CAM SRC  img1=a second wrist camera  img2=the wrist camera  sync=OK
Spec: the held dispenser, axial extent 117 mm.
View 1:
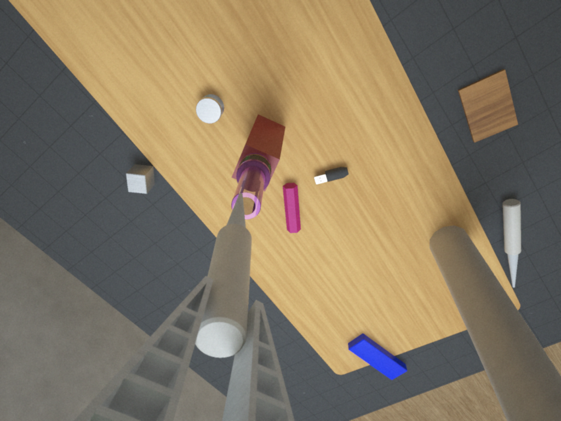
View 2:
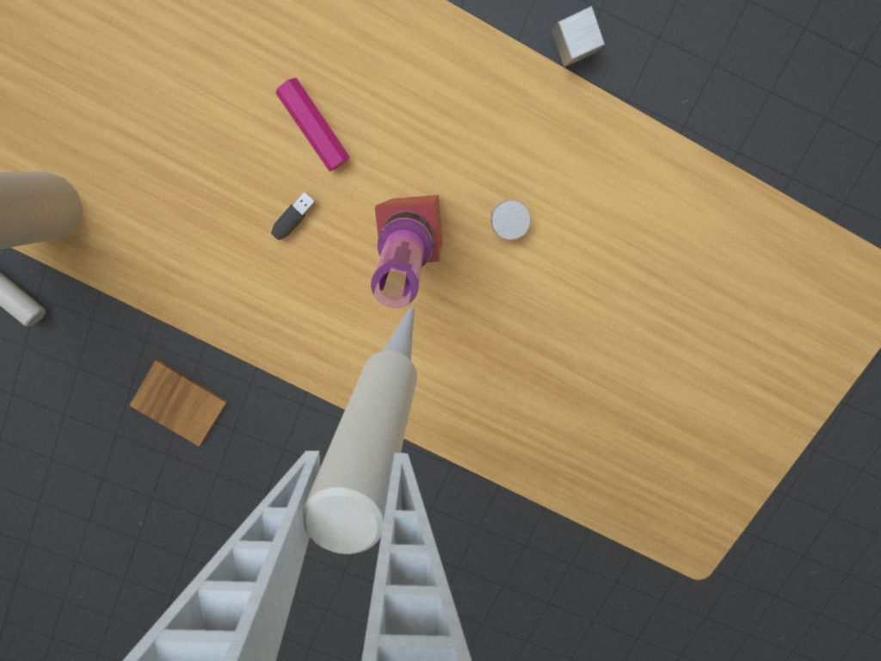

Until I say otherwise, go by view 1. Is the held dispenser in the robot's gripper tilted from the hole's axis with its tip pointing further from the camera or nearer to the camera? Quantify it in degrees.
1 degree nearer

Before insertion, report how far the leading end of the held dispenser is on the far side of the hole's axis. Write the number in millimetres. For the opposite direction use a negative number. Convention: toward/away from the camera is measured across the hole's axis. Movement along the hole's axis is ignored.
-8.6

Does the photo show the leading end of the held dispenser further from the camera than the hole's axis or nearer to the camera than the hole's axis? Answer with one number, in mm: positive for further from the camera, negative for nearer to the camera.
-8.6

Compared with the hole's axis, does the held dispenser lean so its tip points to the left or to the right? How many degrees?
3 degrees left

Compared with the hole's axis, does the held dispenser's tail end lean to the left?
no
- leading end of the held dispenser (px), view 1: (240, 194)
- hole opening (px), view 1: (246, 206)
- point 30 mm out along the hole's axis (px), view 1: (240, 227)
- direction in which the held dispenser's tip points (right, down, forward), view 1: [-0.04, -0.41, 0.91]
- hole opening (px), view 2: (394, 285)
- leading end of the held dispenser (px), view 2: (411, 310)
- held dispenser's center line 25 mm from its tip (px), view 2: (402, 336)
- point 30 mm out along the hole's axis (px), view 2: (387, 314)
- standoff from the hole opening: 6.2 mm
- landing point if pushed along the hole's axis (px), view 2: (412, 304)
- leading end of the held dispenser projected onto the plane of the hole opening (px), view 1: (241, 191)
